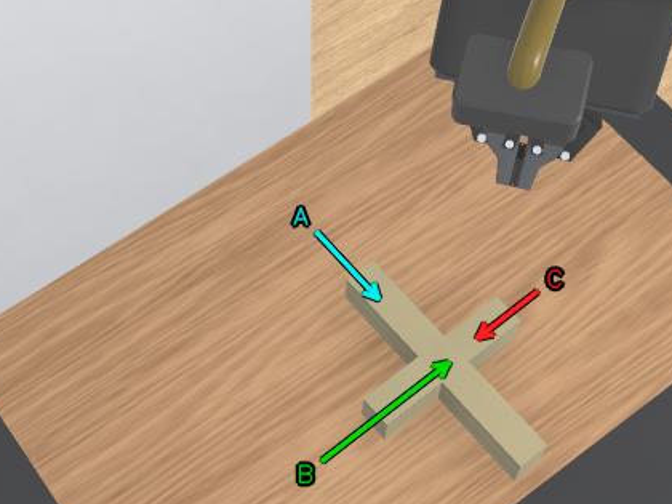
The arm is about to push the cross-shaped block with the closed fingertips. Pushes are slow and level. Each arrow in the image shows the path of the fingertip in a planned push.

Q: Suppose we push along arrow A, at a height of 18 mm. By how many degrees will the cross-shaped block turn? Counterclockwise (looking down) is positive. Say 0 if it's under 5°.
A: 0
